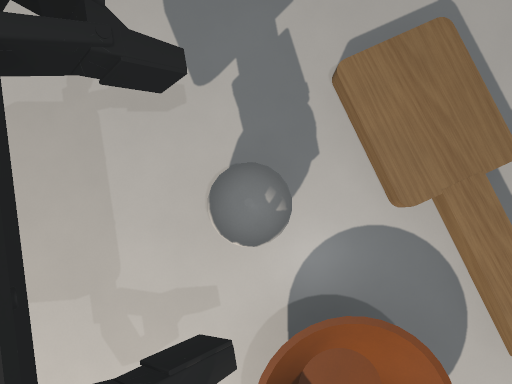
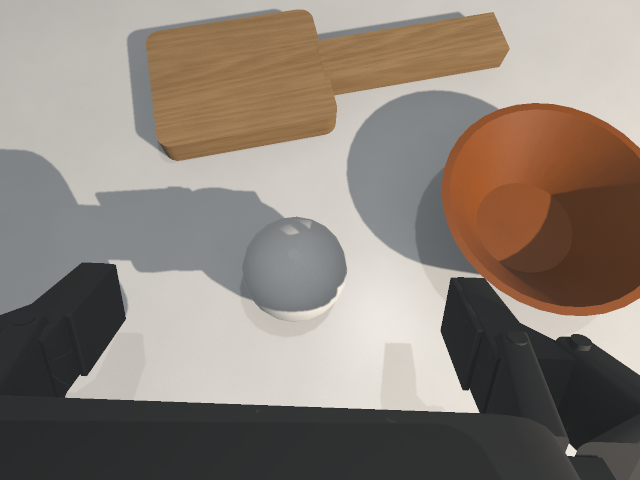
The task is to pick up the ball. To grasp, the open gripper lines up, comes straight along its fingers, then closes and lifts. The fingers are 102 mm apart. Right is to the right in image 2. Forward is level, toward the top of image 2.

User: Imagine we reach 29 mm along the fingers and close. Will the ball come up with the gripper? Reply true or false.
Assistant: false
